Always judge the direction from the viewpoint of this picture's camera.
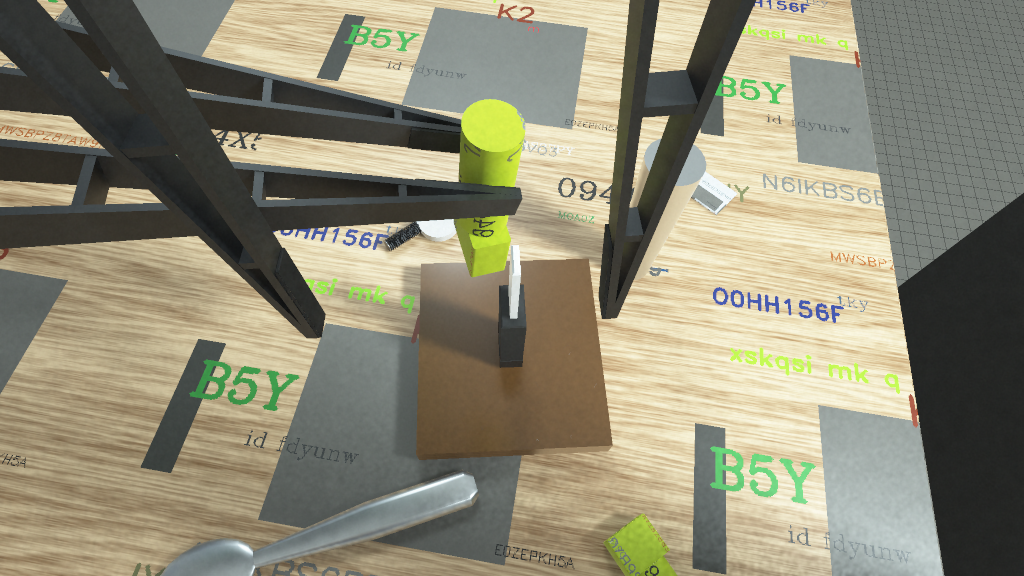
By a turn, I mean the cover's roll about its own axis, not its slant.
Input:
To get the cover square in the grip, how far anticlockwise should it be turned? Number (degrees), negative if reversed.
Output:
-10
